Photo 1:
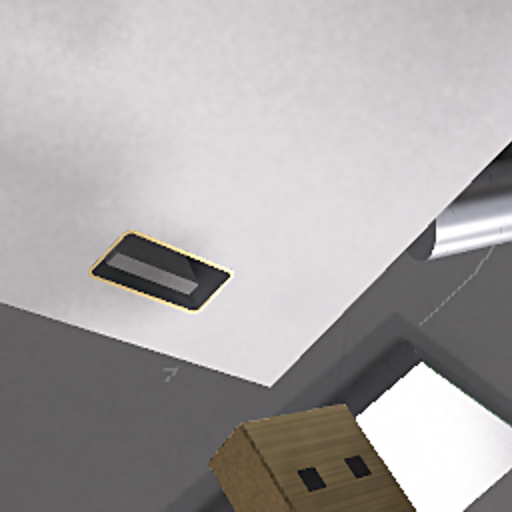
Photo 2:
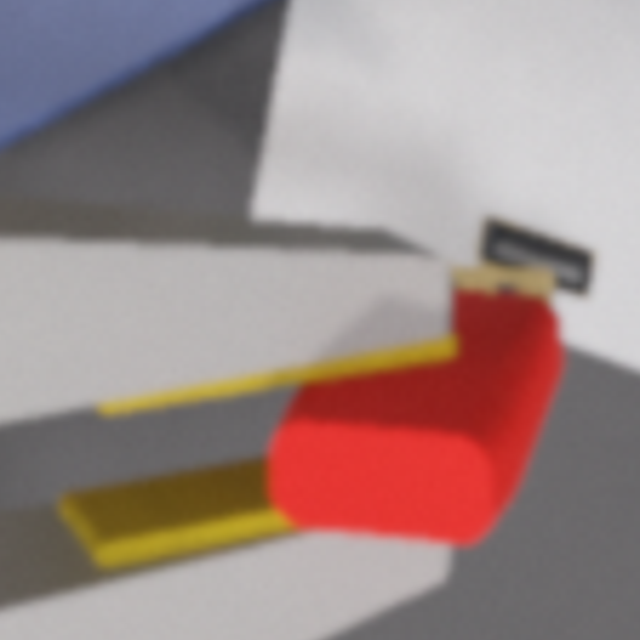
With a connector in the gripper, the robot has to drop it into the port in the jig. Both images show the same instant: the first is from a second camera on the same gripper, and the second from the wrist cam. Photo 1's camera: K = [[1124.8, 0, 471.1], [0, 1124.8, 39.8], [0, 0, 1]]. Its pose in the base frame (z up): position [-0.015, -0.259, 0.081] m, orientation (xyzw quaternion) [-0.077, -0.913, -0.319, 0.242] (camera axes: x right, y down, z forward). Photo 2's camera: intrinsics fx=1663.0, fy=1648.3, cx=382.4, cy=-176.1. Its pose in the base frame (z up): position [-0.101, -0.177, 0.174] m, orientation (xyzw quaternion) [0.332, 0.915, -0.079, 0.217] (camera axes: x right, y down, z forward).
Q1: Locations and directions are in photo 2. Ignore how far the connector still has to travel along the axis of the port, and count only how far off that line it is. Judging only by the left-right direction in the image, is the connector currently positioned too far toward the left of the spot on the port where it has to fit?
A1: No

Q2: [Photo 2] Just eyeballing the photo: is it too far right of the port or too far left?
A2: It's too far right.

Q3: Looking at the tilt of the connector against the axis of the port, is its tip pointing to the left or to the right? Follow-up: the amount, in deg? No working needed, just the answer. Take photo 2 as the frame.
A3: left, 13°

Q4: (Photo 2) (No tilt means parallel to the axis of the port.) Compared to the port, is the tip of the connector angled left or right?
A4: Left.

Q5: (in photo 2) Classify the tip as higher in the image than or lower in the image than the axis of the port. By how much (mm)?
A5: higher, 1.5 mm

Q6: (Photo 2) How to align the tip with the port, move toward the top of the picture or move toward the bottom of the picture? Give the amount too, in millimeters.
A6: down, 1.5 mm

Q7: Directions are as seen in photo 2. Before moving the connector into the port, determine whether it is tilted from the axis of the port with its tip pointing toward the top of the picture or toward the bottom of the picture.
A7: up

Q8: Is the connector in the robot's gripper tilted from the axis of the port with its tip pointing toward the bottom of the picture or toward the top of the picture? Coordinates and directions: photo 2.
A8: up

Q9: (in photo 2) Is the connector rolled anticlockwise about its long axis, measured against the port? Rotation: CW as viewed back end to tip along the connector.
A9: yes

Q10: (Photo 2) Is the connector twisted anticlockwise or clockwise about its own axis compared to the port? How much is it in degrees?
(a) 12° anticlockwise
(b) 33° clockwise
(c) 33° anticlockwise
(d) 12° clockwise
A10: a
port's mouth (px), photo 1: (164, 273)
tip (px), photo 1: (278, 430)
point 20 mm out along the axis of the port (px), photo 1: (246, 459)
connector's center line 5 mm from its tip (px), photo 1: (313, 485)
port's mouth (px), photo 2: (535, 256)
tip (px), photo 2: (489, 289)
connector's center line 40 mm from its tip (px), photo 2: (384, 474)
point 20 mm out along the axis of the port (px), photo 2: (456, 306)
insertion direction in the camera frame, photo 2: [0.45, 0.00, 0.89]
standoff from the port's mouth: 18.6 mm
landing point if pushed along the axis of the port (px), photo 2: (560, 244)
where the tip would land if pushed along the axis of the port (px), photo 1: (199, 264)

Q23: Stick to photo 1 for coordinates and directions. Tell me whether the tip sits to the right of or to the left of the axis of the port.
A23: right

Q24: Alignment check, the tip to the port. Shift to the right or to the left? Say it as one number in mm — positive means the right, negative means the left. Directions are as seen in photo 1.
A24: -2.9
